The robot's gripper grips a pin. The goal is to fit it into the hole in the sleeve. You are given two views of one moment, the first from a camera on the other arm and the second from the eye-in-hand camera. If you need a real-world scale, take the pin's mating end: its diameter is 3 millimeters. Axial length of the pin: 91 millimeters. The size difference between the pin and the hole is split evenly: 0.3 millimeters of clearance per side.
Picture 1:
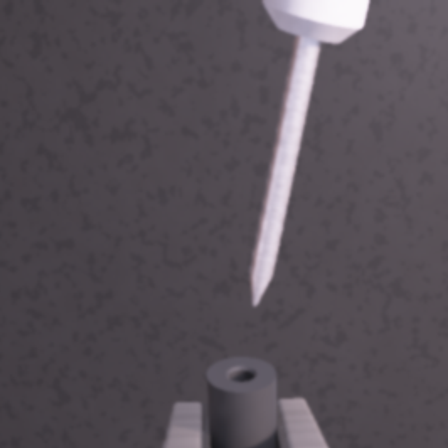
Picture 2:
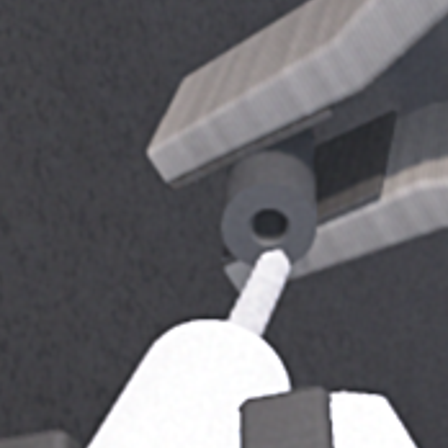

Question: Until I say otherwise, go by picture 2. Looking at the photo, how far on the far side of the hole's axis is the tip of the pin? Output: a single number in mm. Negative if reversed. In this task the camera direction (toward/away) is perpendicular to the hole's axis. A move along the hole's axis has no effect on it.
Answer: -2.8

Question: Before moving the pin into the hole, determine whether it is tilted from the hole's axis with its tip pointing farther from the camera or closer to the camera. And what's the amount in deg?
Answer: Farther, 8°

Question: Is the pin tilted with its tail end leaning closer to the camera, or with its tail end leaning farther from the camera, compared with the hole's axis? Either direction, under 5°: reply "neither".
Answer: Closer

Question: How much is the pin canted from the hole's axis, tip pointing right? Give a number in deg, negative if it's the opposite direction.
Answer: 8

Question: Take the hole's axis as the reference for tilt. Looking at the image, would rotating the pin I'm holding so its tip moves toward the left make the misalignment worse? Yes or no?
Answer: No

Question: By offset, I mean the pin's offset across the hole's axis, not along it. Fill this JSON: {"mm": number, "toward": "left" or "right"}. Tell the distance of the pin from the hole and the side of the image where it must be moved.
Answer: {"mm": 1.2, "toward": "left"}

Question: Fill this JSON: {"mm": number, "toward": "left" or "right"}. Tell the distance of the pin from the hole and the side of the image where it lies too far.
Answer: {"mm": 1.2, "toward": "right"}

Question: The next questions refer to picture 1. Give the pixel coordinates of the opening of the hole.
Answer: [241, 374]

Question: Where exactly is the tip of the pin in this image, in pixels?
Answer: [254, 305]

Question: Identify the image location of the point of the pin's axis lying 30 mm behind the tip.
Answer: [303, 61]

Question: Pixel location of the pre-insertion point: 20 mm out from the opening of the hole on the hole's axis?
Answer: [238, 239]

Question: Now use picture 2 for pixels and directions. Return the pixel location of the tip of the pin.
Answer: [280, 253]

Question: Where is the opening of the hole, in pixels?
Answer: [269, 227]

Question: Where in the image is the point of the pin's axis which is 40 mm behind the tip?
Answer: [199, 422]

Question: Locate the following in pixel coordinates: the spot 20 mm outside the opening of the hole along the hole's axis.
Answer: [266, 318]

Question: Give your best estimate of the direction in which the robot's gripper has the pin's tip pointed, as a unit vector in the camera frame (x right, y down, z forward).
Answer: [0.22, -0.27, 0.94]

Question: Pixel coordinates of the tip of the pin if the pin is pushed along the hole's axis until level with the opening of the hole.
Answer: [281, 202]

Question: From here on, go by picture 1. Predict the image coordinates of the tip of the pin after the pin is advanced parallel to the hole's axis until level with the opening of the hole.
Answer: [255, 382]
